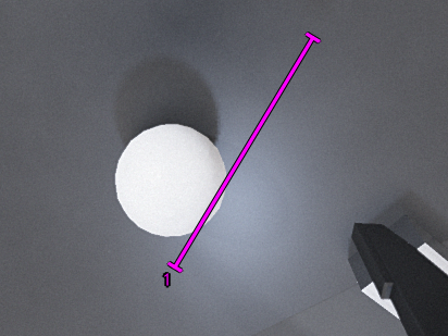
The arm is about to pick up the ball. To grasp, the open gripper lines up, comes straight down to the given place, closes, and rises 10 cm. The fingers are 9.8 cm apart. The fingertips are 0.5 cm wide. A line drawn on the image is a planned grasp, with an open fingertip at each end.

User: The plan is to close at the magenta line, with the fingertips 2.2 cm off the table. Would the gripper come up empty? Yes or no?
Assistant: Yes
